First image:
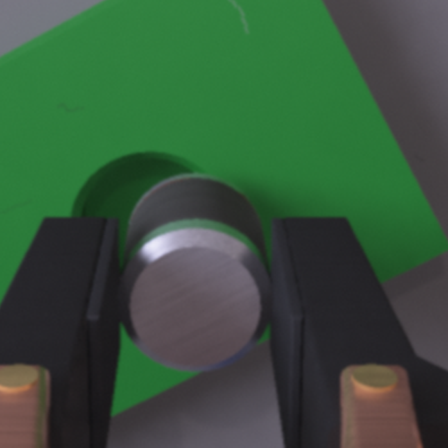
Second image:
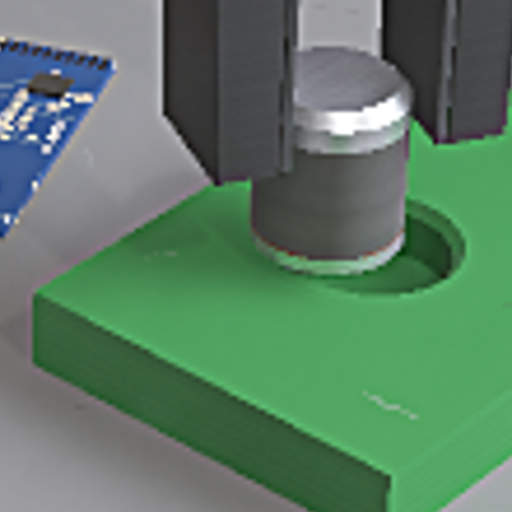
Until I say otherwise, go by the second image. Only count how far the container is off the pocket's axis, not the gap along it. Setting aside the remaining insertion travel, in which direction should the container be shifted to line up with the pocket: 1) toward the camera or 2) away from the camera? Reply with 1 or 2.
2
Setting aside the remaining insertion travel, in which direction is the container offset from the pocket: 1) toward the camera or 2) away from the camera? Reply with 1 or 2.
1
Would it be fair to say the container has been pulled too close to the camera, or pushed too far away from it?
pulled
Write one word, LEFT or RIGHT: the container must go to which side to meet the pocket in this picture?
RIGHT
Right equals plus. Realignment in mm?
7 mm
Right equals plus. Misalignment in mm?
-7 mm
